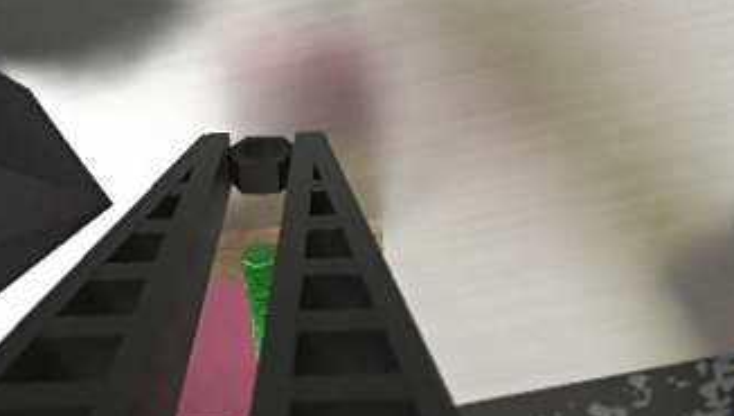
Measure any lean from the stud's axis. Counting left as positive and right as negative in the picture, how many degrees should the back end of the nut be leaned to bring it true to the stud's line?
3.2°
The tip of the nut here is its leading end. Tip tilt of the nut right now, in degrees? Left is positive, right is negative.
+3.2°
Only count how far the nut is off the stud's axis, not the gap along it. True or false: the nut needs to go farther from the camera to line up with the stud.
False
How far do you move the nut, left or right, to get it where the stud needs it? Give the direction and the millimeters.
2.0 mm left
